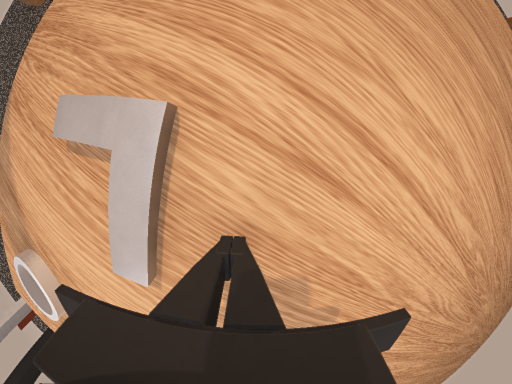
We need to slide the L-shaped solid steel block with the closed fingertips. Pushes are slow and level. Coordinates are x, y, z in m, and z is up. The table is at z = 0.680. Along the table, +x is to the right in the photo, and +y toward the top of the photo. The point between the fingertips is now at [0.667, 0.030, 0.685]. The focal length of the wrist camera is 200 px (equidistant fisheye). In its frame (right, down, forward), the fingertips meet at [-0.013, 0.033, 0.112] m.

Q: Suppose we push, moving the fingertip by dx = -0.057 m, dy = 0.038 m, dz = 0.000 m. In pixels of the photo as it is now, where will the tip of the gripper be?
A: [136, 184]

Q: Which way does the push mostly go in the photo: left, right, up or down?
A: left

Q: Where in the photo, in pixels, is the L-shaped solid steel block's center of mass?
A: [113, 168]

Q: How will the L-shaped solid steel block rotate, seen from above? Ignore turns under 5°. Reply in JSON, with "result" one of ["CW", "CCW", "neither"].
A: {"result": "neither"}
